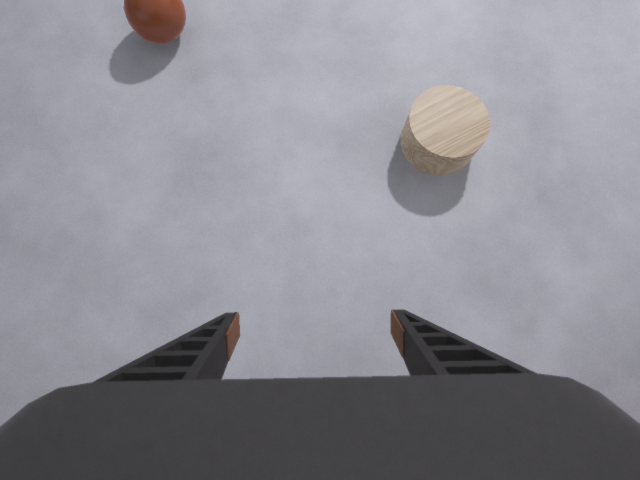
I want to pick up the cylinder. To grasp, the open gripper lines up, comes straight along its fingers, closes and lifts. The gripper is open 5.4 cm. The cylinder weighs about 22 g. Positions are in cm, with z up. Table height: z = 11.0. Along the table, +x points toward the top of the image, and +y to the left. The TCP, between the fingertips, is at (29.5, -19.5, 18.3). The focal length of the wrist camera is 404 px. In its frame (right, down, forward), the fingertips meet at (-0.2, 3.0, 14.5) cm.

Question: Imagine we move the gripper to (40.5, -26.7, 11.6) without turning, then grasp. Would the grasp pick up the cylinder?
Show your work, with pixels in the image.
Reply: Open fingertips: (393, 138) and (484, 137)
Their height above the table: 0.6 cm
Way in: clear.
The fingers overlap it by 2.2 cm from their tips.
Width at the pads: 4.3 cm
Once gripped, the pads press on it head-on.
Weight: about 22 g
Center of mass: (443, 131)
The pads can hold that.
Answer: Yes.

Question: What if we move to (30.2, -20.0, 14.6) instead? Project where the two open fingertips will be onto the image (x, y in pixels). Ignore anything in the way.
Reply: (267, 312) and (386, 309)

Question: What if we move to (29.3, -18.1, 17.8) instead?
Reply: (205, 330) and (351, 327)

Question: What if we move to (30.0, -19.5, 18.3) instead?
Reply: (240, 308) and (389, 305)

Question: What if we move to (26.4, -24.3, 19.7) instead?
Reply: (386, 423) and (561, 419)
